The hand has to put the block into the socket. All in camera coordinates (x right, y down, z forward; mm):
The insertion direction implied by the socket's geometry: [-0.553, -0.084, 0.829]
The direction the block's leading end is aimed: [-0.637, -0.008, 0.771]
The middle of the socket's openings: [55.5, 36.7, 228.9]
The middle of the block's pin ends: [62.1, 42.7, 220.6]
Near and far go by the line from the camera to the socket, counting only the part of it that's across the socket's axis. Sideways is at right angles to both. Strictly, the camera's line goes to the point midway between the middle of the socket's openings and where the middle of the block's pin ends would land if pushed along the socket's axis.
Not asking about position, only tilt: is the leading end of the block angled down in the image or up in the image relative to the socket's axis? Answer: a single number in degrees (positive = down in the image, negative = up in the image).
6

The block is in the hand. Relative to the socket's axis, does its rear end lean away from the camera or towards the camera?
away

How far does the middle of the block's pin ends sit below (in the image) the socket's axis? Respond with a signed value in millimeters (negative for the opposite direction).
4.7

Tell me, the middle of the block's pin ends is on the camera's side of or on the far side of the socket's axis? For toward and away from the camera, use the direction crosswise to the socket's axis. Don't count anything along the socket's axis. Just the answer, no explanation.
far side
